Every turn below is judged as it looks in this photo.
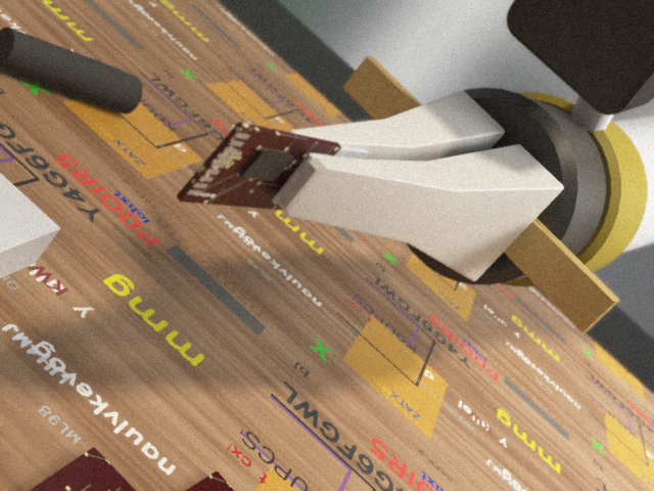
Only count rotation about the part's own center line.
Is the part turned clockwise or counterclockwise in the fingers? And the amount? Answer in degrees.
Clockwise, 4°
